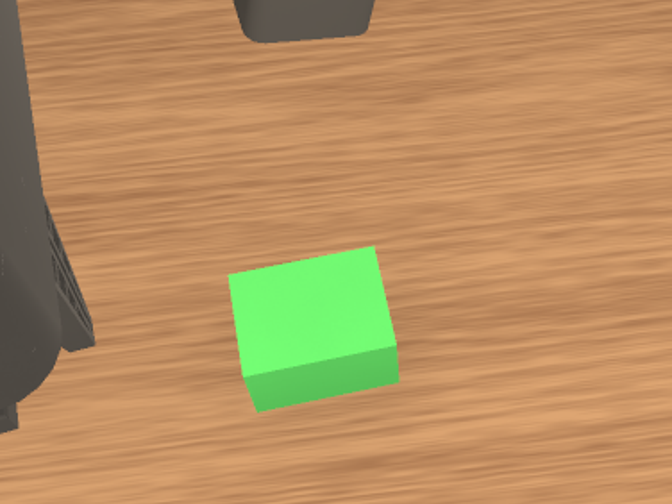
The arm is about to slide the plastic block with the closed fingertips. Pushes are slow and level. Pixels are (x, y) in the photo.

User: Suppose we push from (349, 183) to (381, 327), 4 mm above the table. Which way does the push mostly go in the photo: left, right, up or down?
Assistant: down

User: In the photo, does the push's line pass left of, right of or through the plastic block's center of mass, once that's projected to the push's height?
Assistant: Right of it

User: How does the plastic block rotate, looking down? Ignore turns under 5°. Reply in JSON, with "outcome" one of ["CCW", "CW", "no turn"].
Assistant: {"outcome": "CW"}
